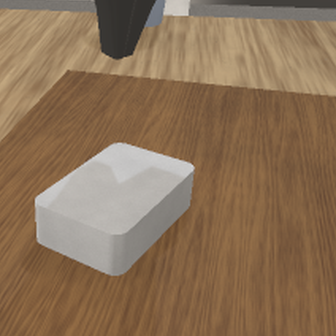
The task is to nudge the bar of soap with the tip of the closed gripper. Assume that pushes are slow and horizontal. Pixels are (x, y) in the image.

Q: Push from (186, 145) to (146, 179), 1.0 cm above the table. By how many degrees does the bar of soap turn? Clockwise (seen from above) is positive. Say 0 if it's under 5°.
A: 0
